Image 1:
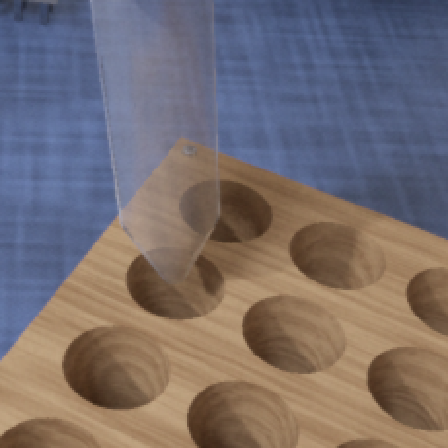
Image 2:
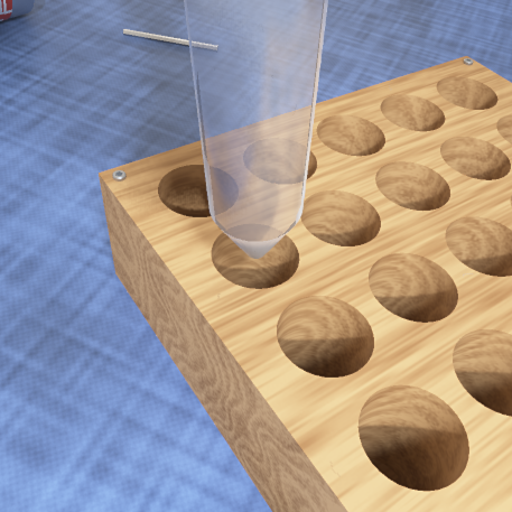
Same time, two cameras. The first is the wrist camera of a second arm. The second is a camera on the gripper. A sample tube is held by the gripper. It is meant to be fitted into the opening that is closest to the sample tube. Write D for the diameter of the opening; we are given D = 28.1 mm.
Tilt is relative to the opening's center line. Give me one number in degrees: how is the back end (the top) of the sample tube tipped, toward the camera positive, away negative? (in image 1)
+2°
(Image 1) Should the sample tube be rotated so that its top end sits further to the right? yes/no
yes
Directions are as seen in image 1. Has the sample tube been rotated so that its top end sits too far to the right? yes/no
no
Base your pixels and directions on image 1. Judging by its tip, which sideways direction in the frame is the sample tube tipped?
Right
